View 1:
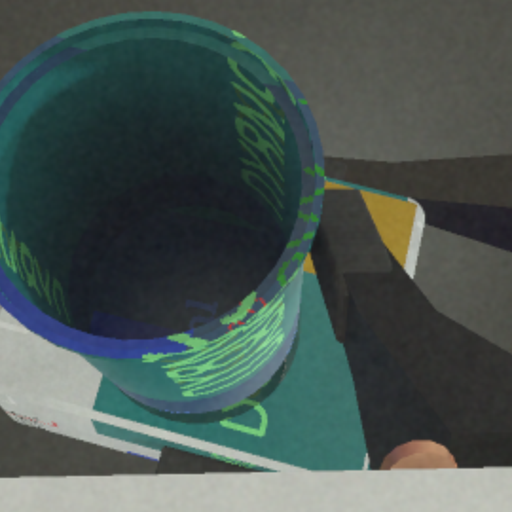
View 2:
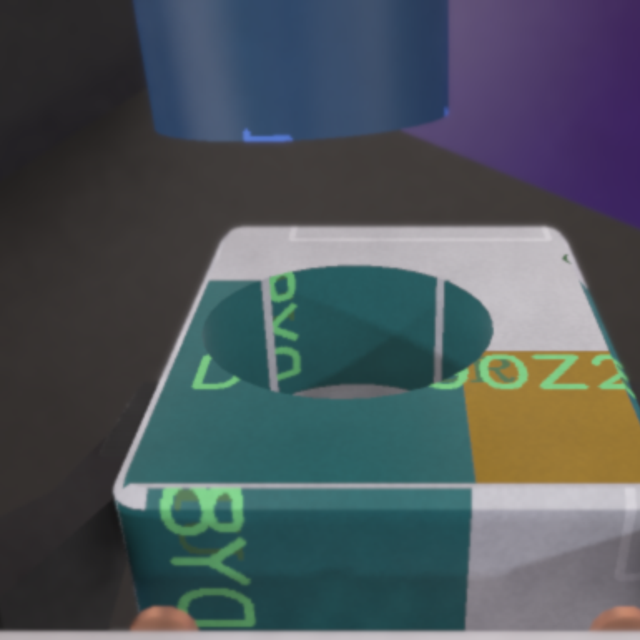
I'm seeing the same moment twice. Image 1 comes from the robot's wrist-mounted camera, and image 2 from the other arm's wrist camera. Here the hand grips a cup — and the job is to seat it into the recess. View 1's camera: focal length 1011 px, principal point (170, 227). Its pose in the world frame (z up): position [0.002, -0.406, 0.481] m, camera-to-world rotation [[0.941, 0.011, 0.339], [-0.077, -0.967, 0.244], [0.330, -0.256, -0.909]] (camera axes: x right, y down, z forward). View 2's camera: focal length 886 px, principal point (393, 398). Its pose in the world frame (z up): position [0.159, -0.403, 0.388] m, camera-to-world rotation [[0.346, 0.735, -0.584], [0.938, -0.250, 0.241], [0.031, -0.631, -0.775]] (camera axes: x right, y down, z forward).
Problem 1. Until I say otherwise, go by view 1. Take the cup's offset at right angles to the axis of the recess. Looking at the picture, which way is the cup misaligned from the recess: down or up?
Down
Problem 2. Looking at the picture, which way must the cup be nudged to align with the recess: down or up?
Up
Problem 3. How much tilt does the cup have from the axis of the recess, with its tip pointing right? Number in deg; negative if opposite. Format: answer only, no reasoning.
7
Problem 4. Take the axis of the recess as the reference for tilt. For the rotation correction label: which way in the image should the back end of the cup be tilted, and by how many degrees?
Right, 7°
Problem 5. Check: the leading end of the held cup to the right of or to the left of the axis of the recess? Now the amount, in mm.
left, 2 mm
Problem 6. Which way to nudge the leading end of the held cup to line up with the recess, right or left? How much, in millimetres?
right, 2 mm
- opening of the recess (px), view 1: (196, 318)
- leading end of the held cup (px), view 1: (190, 304)
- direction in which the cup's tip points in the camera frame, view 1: [0.12, 0.32, 0.94]
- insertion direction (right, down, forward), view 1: [-0.01, 0.33, 0.94]
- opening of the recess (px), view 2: (348, 322)
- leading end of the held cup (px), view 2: (303, 117)
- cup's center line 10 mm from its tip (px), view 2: (296, 32)
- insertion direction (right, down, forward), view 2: [0.00, 0.85, 0.53]
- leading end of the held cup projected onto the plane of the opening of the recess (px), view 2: (314, 320)
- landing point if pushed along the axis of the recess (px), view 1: (186, 341)
